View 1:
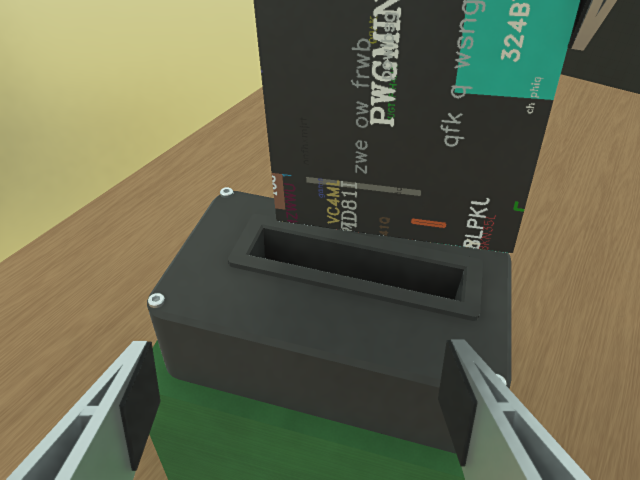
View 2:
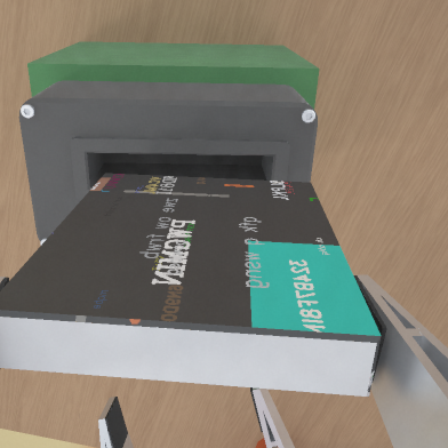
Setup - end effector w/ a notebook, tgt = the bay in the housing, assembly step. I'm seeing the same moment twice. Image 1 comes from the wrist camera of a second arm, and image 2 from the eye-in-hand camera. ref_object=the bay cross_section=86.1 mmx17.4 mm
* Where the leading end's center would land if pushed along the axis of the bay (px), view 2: [205, 174]
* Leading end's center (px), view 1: [392, 224]
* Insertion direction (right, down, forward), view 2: [0.00, -0.41, 0.91]
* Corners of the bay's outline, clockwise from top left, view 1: [263, 226], [464, 267], [461, 299], [248, 253]
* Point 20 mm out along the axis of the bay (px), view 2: [178, 190]
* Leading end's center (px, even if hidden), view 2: [206, 195]
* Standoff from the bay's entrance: 23 mm
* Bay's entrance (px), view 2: [180, 172]
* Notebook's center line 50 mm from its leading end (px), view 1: [401, 96]
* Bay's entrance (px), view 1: [356, 260]
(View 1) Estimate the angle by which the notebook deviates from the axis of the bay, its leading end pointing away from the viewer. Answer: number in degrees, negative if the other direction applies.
-4
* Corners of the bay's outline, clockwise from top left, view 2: [86, 153], [273, 156], [270, 191], [89, 188]
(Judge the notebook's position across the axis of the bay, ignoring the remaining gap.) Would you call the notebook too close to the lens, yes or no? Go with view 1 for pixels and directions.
Yes
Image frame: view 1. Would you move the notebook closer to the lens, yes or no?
No
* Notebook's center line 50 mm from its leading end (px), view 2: [195, 252]
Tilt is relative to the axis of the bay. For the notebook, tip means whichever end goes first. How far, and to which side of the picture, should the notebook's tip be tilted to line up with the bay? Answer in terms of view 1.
4° to the left
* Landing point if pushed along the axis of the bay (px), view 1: [384, 267]
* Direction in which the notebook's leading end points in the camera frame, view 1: [0.03, 0.78, 0.63]
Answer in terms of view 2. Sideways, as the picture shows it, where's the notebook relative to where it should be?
Too far right
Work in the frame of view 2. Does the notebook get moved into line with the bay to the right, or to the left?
left
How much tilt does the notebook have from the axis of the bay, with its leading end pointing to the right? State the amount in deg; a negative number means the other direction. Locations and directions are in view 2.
5
